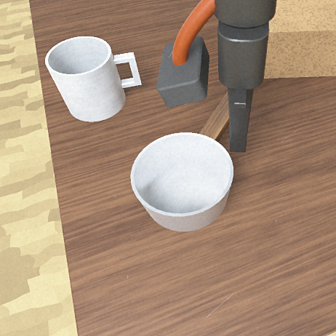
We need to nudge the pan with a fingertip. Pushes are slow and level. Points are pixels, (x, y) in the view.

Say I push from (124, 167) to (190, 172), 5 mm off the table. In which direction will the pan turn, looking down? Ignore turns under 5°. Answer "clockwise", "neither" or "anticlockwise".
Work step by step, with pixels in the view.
In the view, it goes mostly right.
The center of mass is at (188, 180). Projected to the push's height, it's at (189, 186).
The push's line passes above the center of mass.
Pushing right, above the center of mass, turns it clockwise.
Answer: clockwise
